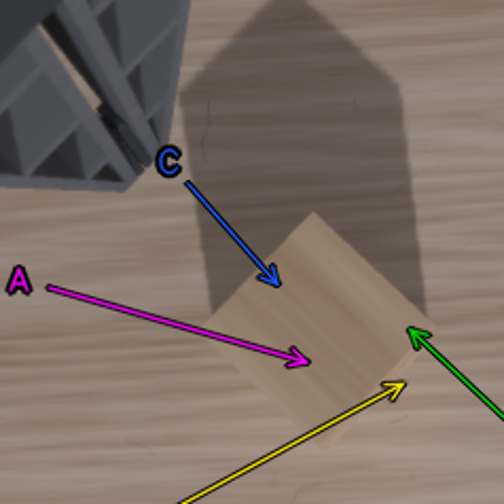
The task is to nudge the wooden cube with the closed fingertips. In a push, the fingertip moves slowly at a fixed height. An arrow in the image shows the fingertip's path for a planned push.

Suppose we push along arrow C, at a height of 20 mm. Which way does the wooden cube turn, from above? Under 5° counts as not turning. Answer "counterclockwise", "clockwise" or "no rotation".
no rotation
